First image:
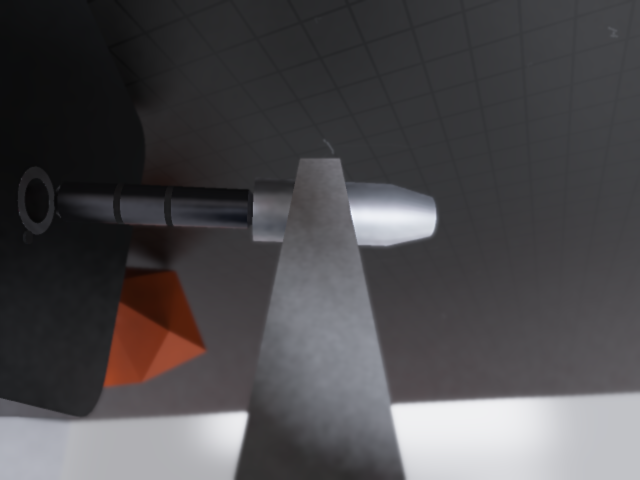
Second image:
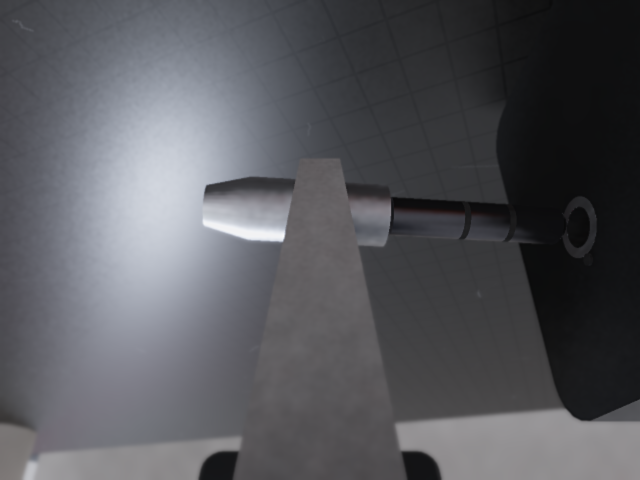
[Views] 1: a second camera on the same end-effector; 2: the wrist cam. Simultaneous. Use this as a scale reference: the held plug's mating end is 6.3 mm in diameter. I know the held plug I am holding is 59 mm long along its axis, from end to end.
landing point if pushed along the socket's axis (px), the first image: [37, 200]
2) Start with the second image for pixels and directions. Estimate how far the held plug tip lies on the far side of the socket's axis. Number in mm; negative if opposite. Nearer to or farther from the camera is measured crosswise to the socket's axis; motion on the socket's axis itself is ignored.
-0.1
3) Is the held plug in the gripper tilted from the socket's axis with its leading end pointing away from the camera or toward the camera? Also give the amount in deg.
away, 3°
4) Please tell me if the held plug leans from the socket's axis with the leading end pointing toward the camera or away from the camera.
away
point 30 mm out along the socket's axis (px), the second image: [402, 223]
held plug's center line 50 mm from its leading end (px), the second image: [261, 208]
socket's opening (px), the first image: [37, 200]
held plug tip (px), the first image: [60, 201]
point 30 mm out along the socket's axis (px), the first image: [231, 203]
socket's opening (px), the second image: [578, 227]
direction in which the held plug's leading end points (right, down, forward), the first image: [-1.00, -0.04, -0.09]
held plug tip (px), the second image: [558, 225]
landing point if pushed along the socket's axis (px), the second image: [578, 226]
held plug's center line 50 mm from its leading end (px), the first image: [377, 214]
